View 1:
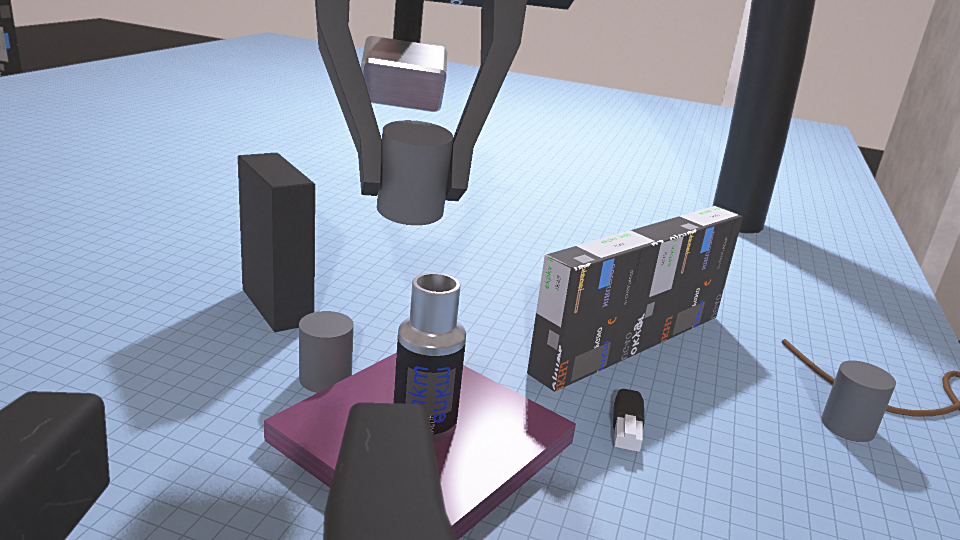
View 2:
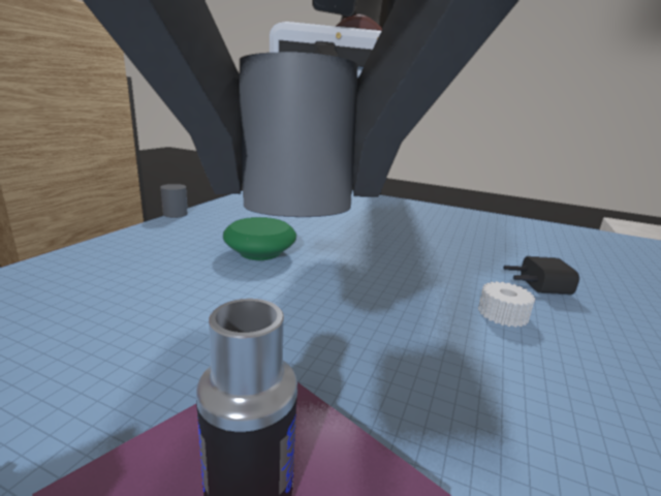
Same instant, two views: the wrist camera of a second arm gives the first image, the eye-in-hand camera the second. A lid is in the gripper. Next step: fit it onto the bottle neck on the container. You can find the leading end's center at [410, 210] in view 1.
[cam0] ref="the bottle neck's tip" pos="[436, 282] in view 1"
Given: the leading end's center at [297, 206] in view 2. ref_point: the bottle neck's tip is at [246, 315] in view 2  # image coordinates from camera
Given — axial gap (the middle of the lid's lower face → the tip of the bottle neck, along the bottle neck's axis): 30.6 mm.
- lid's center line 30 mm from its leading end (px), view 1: [417, 136]
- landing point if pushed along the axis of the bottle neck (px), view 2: [293, 316]
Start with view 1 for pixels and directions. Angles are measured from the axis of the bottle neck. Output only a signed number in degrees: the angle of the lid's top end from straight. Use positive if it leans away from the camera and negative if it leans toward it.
-5
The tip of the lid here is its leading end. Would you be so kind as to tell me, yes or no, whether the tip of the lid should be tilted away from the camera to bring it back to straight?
No
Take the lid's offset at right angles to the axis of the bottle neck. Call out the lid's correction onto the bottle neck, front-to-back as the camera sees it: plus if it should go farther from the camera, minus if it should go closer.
+1 mm
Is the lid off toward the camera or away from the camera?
toward the camera
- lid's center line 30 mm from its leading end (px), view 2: [299, 70]
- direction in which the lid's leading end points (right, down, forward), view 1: [-0.14, 0.86, 0.50]
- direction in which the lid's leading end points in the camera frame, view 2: [-0.03, 0.96, 0.28]
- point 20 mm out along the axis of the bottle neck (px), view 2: [245, 245]
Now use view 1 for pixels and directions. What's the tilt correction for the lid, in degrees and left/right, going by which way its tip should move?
2° right
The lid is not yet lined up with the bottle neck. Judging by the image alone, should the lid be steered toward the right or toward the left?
Toward the right
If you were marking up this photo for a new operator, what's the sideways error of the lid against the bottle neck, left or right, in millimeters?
Left, 12 mm
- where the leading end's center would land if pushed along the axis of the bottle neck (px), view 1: [405, 281]
